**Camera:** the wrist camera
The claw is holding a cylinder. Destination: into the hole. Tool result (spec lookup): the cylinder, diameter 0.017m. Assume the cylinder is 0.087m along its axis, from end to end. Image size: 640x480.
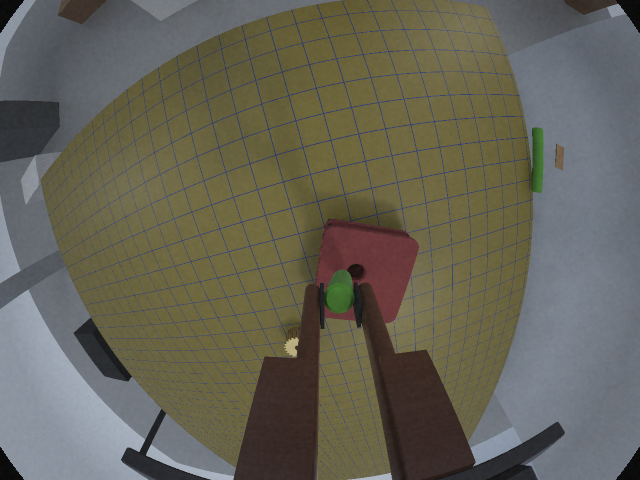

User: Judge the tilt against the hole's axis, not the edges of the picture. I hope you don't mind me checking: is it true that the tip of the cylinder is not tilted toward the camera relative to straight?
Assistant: Yes
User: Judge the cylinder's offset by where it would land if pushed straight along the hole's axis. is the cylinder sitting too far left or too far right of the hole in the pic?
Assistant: too far left
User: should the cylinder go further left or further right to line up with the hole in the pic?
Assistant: further right
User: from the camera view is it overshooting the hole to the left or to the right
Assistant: to the left
